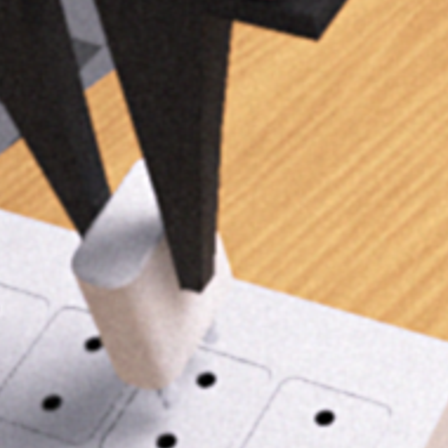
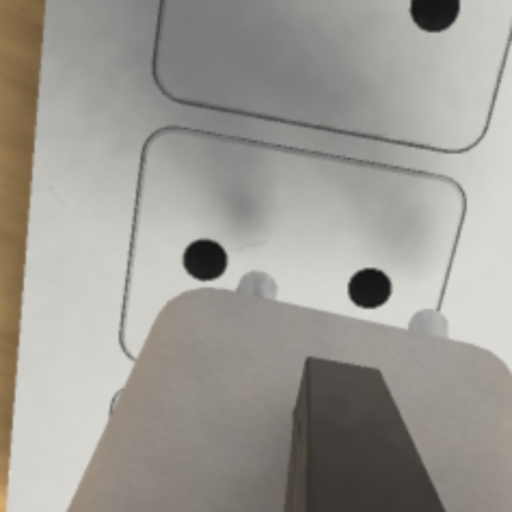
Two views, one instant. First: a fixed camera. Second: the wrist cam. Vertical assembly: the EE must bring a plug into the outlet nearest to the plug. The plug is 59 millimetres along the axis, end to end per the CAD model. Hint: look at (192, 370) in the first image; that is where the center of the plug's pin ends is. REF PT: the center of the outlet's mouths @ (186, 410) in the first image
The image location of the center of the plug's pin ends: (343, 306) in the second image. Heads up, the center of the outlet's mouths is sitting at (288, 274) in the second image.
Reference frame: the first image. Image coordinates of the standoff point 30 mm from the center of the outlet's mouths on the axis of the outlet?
(164, 328)
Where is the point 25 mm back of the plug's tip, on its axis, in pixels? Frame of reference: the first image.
(169, 309)
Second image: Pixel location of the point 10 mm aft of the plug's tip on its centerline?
(337, 346)
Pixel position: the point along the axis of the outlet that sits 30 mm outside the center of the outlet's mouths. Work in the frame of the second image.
(287, 399)
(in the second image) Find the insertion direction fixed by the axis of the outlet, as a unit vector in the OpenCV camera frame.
[-0.01, -0.52, 0.85]
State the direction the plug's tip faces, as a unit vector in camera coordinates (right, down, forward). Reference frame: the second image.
[0.09, -0.52, 0.85]
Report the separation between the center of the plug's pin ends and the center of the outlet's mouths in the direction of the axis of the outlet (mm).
7 mm
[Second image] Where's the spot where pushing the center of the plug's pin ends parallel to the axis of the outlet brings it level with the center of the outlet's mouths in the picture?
(341, 279)
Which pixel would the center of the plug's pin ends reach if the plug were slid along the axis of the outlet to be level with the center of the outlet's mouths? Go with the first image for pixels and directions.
(197, 390)
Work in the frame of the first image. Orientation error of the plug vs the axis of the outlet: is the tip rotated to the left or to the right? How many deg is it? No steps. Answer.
right, 3°
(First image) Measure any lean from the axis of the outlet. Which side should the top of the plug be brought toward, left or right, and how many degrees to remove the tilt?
Right, 3°
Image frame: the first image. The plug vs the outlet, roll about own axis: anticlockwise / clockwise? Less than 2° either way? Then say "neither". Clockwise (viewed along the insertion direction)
neither
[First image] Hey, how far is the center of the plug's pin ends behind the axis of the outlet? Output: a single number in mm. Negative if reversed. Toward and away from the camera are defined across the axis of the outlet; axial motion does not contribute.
5
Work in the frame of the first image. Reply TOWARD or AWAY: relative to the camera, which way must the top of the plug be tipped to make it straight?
AWAY
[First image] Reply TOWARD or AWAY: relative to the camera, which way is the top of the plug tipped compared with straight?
TOWARD
